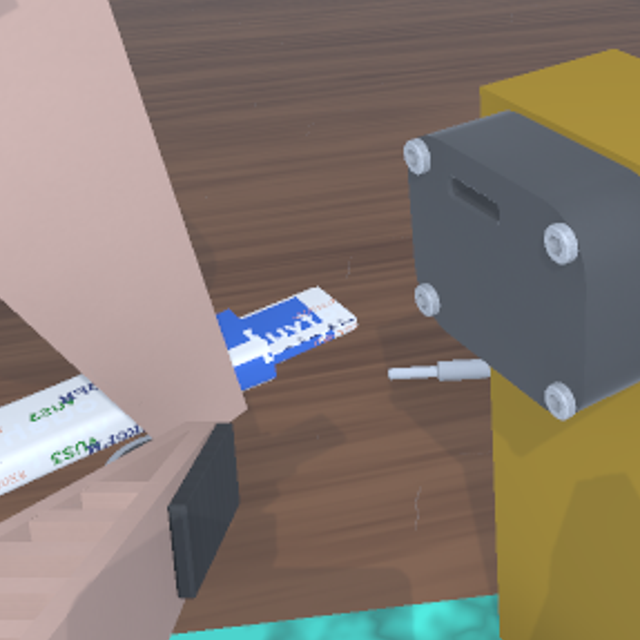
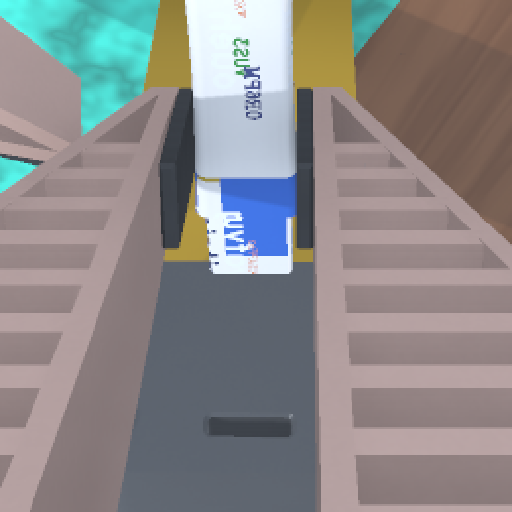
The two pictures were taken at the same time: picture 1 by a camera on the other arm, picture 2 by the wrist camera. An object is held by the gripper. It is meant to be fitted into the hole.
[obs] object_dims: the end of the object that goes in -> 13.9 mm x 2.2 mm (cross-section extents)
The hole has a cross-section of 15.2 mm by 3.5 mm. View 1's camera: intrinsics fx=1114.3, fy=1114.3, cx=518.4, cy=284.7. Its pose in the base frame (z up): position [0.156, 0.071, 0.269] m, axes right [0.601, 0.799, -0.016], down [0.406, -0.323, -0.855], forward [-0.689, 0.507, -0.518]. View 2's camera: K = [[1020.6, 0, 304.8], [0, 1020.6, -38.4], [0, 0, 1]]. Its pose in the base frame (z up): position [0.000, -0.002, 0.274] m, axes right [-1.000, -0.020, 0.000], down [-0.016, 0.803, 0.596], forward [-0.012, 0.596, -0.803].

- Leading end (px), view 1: (337, 306)
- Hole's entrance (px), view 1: (472, 200)
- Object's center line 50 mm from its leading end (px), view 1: (47, 429)
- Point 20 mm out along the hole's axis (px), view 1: (376, 233)
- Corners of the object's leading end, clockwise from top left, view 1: (317, 286), (356, 317), (357, 327), (319, 296)
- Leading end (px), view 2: (251, 268)
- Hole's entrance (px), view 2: (249, 425)
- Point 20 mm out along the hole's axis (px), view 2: (248, 360)
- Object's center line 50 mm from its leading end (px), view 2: (241, 35)
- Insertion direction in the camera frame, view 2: [-0.02, 0.80, 0.60]
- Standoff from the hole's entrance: 0.0288 m
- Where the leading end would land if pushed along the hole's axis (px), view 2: (253, 365)
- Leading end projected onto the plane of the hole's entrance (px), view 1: (474, 254)

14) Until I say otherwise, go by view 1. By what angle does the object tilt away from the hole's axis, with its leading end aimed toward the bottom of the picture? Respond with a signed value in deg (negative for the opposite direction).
-2

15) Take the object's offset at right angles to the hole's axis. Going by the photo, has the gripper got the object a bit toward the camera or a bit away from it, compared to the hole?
A bit away from the camera, 6.3 mm.

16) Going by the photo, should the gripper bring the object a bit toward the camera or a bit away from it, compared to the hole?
A bit toward the camera, 6.3 mm.

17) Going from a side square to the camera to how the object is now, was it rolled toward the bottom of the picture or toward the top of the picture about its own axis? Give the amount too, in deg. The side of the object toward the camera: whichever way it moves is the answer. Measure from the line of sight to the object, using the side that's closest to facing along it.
Down, 35°

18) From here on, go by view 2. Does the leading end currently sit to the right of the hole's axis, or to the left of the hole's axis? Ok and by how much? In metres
Right, 0.0009 m

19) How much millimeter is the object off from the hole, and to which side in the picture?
0.9 mm to the right
